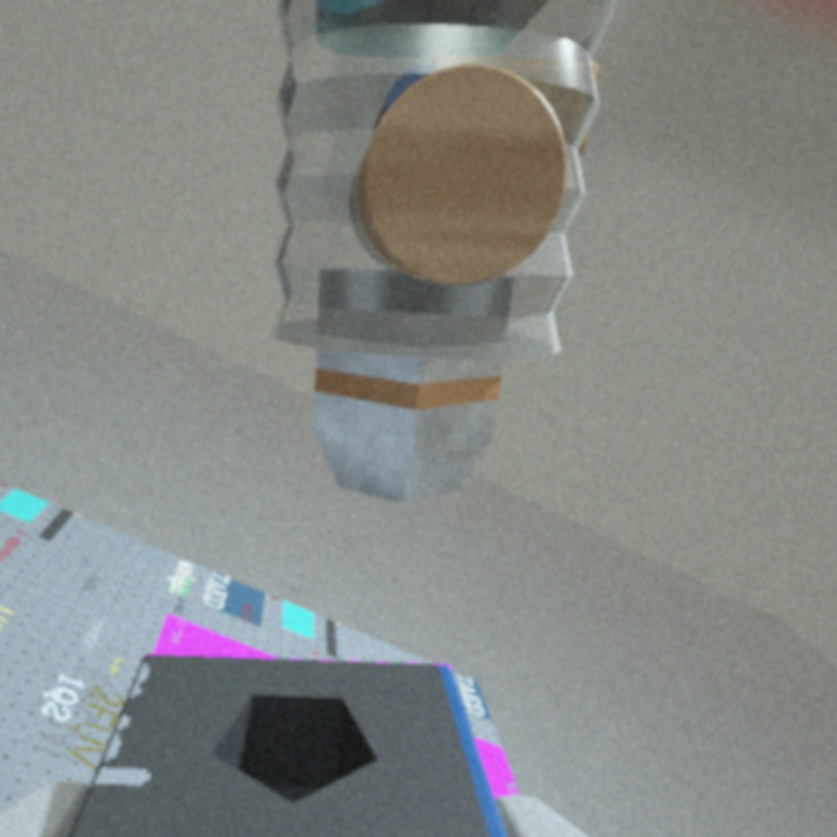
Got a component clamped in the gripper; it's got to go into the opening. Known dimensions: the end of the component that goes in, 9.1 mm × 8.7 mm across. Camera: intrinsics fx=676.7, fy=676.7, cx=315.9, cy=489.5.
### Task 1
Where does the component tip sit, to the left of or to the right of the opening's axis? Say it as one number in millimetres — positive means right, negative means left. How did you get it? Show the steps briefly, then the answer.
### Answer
Tip at (395, 483), opening at (295, 738)
Gap along the axis ≈ 17.2 mm
Pushed straight in, it lands at (372, 742)
Its miss has a component of 76.9 px right
Scale that way ≈ 15.98 px/mm
Offset = 76.9 / 15.98 = 4.8 mm
Answer: 4.8
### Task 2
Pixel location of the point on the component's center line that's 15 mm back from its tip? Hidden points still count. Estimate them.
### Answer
(420, 179)
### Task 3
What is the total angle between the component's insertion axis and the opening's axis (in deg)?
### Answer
0
